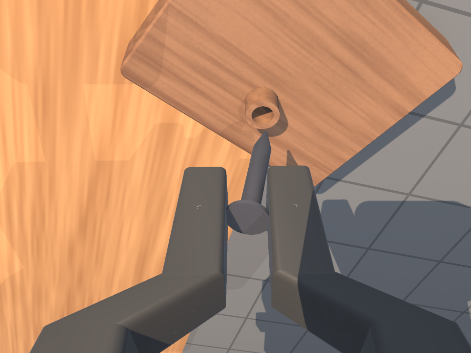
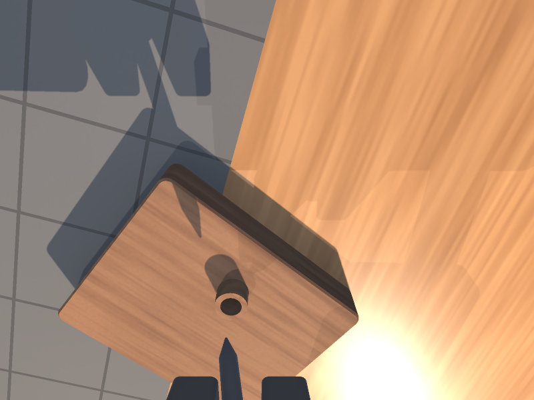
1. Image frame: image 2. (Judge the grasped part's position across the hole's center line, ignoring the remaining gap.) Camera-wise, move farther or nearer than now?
Nearer
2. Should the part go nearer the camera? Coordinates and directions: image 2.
Yes
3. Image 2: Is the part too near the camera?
No
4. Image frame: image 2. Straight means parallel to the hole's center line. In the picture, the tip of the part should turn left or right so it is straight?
right
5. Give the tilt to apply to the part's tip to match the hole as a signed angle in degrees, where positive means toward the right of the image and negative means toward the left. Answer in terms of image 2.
+10°
